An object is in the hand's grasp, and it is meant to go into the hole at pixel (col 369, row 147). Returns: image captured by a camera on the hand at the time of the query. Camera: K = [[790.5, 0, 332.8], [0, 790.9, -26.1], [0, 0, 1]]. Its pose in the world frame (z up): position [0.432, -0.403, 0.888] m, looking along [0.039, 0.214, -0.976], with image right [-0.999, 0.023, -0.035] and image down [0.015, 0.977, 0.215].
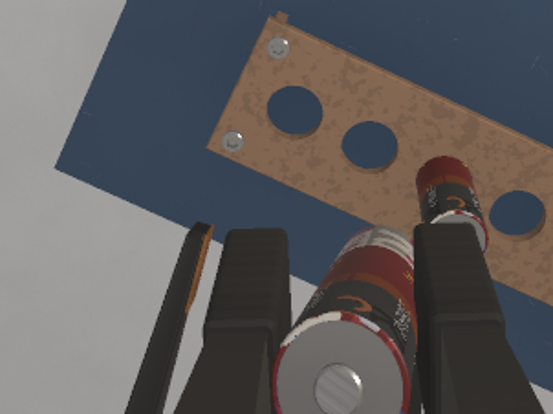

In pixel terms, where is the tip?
(381, 270)

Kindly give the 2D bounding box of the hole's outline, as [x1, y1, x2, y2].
[341, 121, 398, 174]

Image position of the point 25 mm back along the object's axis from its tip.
(365, 315)

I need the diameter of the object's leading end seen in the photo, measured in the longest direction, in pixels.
92

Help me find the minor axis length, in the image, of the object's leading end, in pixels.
86

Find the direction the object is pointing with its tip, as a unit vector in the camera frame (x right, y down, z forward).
[0.15, 0.13, 0.98]

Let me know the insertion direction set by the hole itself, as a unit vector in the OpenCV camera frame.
[0.04, -0.21, 0.98]

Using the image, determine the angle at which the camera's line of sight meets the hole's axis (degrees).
25

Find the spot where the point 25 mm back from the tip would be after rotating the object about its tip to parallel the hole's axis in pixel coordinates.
(386, 380)

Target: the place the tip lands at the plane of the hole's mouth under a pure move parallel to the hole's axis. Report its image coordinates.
(374, 103)

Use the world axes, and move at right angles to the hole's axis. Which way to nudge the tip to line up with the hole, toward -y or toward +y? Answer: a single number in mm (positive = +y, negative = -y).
+12.0

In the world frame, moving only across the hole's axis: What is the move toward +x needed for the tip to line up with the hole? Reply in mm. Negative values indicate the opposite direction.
+1.5

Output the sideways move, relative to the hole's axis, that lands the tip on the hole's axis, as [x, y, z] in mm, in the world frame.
[1.5, 12.0, 0.0]

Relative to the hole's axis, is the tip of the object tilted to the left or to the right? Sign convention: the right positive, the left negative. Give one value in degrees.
+6

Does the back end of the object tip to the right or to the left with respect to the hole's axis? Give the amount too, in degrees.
6° left

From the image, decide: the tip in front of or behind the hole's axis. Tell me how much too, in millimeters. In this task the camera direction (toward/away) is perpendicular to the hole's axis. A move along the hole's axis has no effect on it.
11.9 mm in front

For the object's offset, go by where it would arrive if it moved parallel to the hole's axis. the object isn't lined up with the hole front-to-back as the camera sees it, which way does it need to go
back, away from the camera

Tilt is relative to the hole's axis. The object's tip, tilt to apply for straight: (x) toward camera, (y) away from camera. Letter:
x

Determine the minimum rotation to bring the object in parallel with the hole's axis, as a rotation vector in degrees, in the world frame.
[-20, -6, 0]
